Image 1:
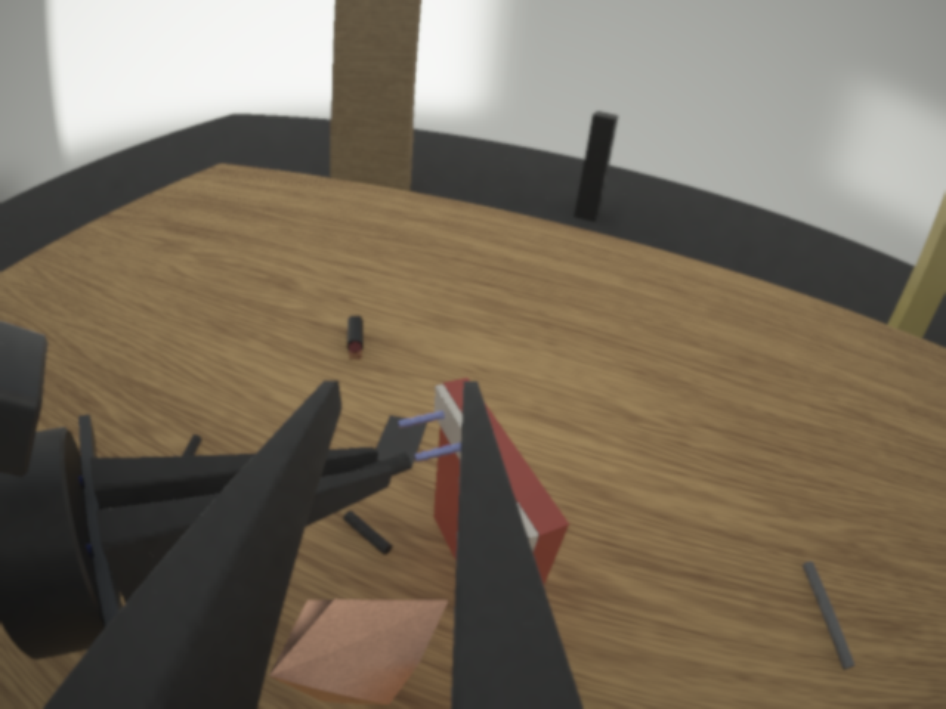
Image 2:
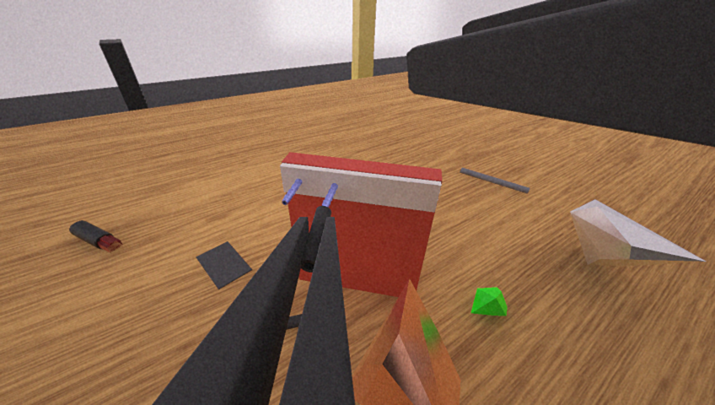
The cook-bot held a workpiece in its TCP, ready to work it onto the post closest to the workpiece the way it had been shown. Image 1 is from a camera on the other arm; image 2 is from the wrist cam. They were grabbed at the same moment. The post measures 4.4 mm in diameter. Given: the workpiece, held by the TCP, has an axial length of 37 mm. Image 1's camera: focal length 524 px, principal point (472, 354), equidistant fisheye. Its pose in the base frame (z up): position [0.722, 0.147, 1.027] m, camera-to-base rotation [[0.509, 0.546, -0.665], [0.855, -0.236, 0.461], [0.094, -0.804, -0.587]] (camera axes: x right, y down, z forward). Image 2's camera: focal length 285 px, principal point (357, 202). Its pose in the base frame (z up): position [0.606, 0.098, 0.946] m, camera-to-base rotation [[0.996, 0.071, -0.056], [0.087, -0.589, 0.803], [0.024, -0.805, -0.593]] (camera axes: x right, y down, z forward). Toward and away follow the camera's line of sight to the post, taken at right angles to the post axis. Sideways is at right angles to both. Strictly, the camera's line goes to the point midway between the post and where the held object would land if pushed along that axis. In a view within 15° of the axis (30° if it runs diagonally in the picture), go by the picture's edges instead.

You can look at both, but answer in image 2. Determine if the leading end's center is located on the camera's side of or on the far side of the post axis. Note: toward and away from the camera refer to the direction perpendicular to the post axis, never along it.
Camera's side
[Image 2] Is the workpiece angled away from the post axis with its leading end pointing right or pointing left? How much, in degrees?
7 degrees left
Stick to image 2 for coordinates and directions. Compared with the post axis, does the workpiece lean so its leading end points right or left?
Left
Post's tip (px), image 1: (415, 458)
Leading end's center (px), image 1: (407, 460)
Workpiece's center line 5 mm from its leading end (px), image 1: (397, 464)
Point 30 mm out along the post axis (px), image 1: (351, 474)
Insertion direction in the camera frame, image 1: [0.90, -0.18, 0.39]
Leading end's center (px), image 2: (323, 211)
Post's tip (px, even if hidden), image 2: (324, 208)
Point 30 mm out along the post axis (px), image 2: (306, 246)
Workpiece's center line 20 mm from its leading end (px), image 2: (316, 238)
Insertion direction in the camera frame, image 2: [0.19, -0.58, 0.79]
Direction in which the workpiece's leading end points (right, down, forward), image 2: [0.08, -0.62, 0.78]
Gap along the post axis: 4.1 mm
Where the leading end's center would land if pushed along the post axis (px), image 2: (325, 206)
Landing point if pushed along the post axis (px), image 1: (416, 458)
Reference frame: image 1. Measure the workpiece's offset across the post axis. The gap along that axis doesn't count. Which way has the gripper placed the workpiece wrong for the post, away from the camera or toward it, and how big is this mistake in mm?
Toward the camera, 1.6 mm.
